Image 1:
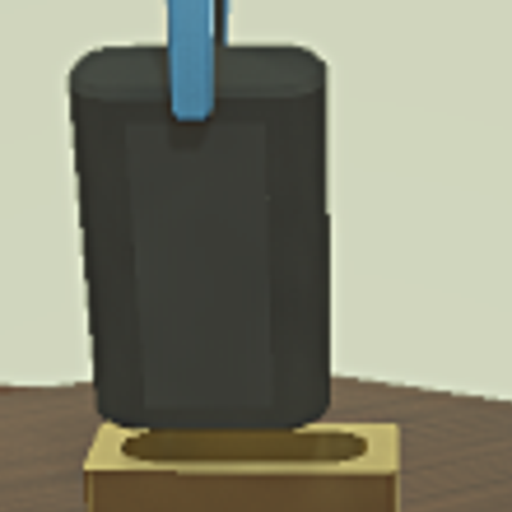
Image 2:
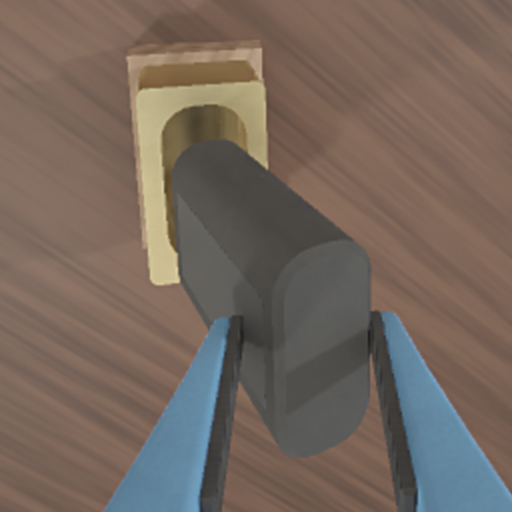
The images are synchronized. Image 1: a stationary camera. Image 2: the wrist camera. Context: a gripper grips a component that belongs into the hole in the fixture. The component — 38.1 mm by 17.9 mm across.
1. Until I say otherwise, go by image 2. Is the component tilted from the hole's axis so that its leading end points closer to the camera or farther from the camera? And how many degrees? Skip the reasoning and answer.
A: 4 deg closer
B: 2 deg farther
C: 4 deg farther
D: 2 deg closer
D

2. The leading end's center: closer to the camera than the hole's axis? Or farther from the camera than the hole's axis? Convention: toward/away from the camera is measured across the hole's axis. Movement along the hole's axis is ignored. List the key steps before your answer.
Image 2: leading end at (210, 215), hole at (207, 185)
Image 1: leading end at (213, 406), hole at (245, 446)
Let g be the gap along the axis, d the offset away from image 2's camera, and s the offset to the right in image 2
s ≈ -0.3 mm
In image 2 it looks 7.2 mm out along the axis: 0.39 g + 0.92 d = 7.2
In image 1 it looks 6.4 mm out along the axis: 0.96 g - 0.01 d - 0.26 s = 6.4
Solving: g = 6.6 mm, d = 5.0 mm
=> farther

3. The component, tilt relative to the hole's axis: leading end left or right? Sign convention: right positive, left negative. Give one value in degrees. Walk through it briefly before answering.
Leading end at (210, 215)
50 mm back along its center line: (309, 334)
If it were straight, that would be at (231, 352)
The difference has a component of 81.4 px right
At about 6.16 px/mm, that's 81.4 / 6.16 = 13.2 mm
Its rear end leans asin(13.2 / 50) = 15° that way, so its leading end points left
=> -15

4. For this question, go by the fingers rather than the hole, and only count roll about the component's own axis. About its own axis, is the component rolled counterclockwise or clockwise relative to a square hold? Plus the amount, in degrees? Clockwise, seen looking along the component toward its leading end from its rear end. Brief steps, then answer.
Across its leading end, its midline runs from (178, 223) to (240, 208)
Square in the fingers, that would run from (178, 223) to (240, 208)
So it's rolled about 0°
=> 0 deg
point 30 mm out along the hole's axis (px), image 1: (242, 260)
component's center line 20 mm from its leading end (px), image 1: (208, 293)
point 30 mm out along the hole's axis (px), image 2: (216, 244)
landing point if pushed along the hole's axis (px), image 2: (208, 203)
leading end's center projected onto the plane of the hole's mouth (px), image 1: (214, 446)

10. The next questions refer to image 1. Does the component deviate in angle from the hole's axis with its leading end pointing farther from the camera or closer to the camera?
farther

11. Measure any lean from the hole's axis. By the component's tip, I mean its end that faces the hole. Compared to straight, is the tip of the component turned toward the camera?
No
